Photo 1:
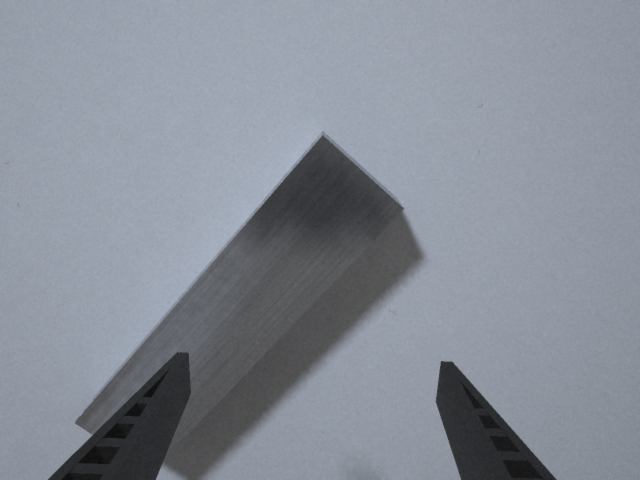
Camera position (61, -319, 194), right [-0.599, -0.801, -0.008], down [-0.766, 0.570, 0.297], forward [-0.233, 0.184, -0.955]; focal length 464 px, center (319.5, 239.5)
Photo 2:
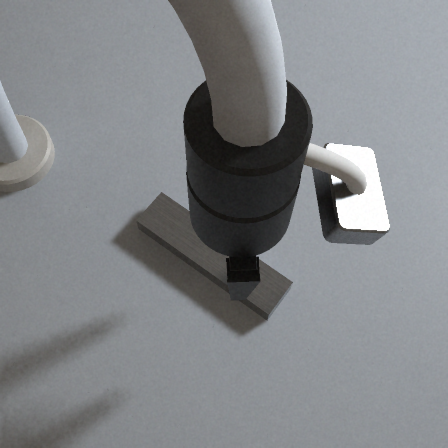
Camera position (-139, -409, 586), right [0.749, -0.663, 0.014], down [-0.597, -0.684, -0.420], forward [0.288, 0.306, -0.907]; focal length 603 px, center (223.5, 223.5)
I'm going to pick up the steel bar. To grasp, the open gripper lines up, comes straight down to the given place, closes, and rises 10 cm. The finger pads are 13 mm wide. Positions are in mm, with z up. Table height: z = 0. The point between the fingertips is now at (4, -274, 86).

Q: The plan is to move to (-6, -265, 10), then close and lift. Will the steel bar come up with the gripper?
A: No.

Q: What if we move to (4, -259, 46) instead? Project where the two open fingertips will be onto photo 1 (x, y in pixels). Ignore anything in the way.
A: (190, 330) and (378, 337)

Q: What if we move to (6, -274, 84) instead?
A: (186, 365) and (433, 374)
